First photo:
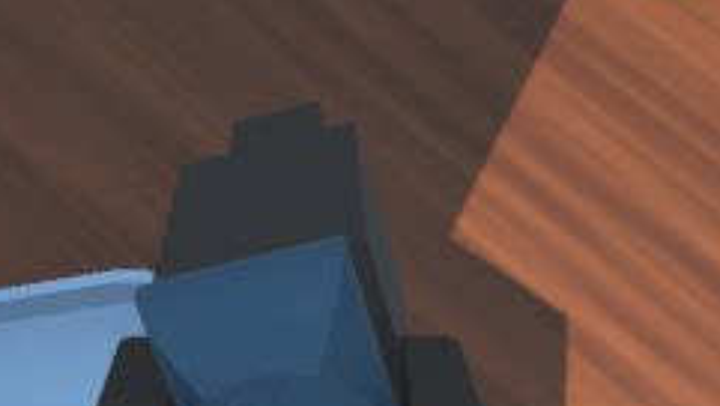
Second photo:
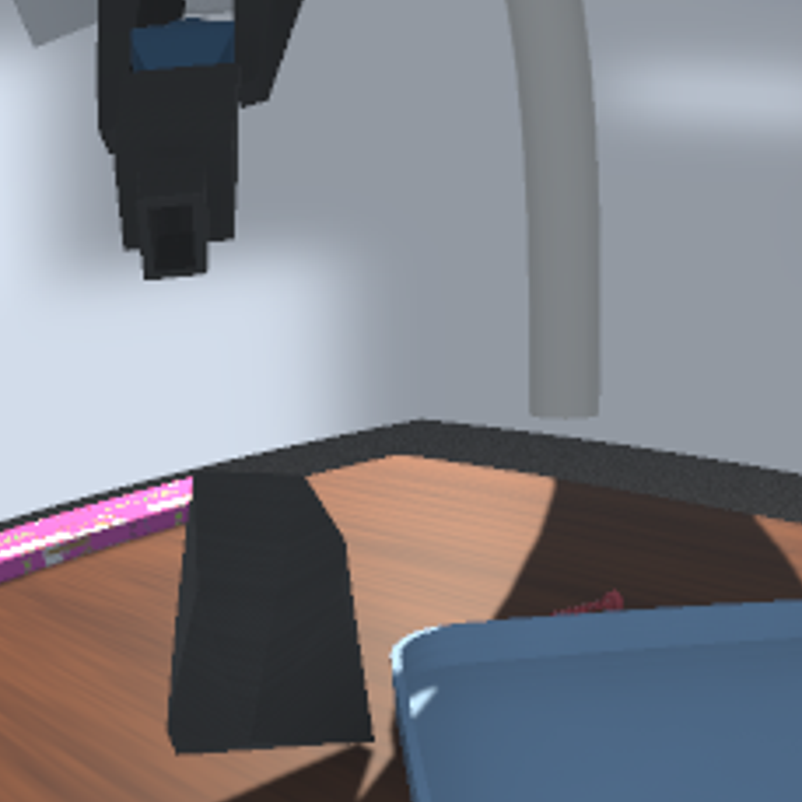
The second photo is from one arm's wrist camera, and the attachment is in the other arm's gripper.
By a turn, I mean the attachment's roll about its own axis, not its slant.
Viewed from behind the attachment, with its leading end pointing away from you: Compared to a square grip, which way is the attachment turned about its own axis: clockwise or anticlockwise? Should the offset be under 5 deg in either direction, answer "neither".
Anticlockwise

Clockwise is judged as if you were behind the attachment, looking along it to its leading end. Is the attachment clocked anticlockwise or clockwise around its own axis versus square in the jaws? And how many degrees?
16 deg anticlockwise
